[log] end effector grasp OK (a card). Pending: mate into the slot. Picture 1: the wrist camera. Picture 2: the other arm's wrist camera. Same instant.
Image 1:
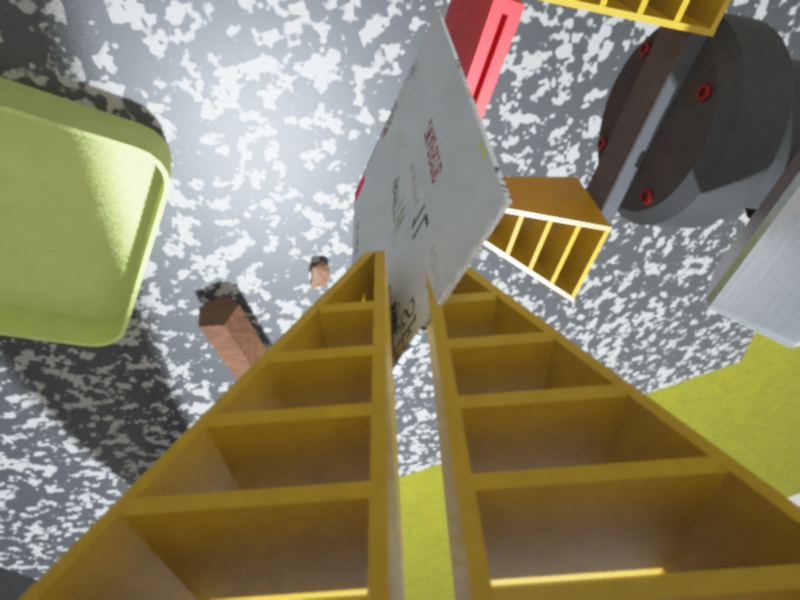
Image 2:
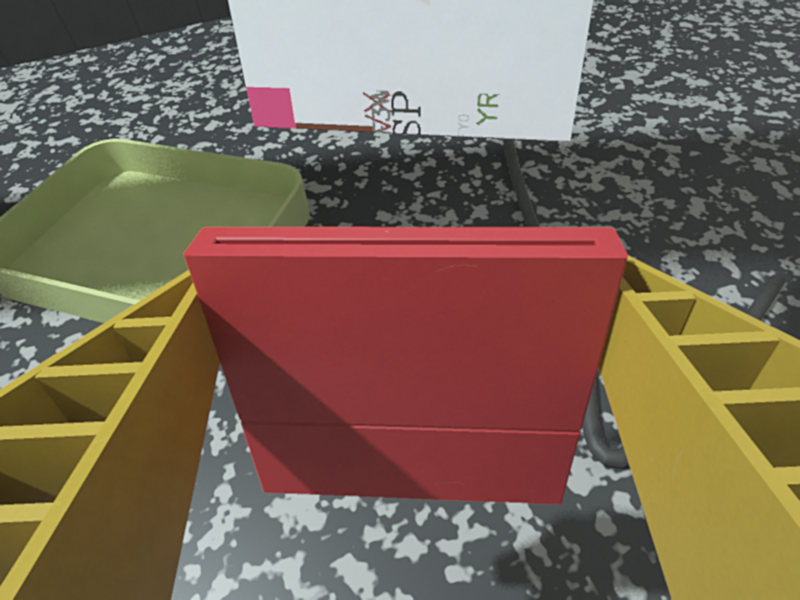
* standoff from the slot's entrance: 8 mm
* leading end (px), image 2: [403, 133]
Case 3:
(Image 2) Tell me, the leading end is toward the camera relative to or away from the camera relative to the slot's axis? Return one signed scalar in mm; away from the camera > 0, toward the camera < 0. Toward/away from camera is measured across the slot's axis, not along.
23
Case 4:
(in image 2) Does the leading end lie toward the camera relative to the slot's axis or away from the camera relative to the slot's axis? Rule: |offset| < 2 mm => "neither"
away
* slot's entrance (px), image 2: [400, 241]
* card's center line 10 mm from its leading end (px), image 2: [400, 70]
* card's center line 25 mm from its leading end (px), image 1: [395, 154]
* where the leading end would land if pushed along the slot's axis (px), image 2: [404, 175]
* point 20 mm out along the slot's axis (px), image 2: [394, 97]
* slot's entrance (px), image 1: [468, 116]
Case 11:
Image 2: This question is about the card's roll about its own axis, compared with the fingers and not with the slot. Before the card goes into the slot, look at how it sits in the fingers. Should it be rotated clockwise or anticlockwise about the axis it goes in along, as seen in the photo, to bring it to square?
It should be rotated anticlockwise.
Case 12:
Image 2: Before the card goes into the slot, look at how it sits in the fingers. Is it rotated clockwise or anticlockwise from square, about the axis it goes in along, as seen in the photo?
It's rotated clockwise from square.
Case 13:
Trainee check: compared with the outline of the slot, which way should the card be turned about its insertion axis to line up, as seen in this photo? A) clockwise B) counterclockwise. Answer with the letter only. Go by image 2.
B
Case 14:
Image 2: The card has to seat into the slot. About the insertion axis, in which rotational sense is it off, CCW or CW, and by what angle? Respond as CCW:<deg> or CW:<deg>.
CW:9
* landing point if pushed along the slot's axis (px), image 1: [391, 100]
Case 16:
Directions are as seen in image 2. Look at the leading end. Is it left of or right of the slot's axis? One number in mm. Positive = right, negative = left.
1
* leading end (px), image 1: [392, 111]
